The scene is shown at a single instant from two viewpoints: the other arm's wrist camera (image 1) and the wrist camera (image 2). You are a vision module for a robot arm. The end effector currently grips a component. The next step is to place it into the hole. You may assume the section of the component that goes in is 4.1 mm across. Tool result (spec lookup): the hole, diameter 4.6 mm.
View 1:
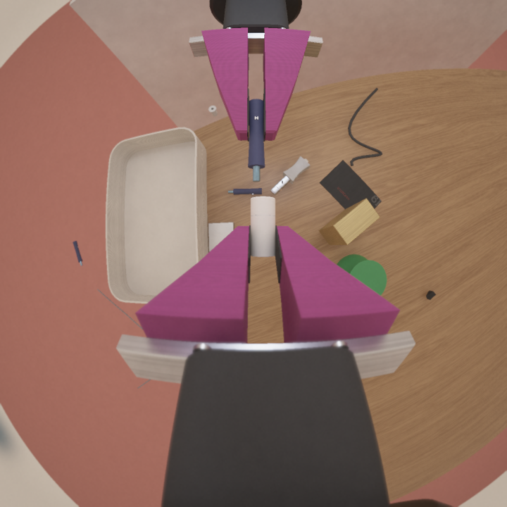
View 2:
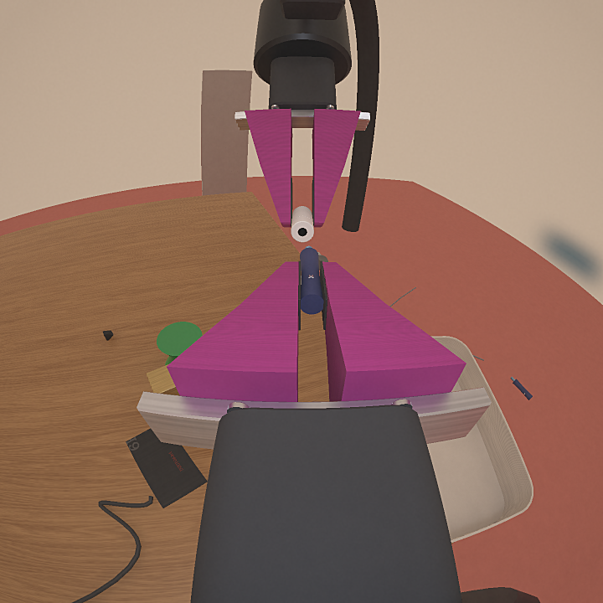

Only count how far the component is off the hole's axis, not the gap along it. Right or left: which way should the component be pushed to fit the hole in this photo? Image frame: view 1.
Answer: It should be pushed to the right.
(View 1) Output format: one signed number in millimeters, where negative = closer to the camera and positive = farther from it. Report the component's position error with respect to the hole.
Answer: 5.5
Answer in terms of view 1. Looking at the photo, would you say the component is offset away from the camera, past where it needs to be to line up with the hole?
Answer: Yes
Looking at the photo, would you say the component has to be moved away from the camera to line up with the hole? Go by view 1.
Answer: No
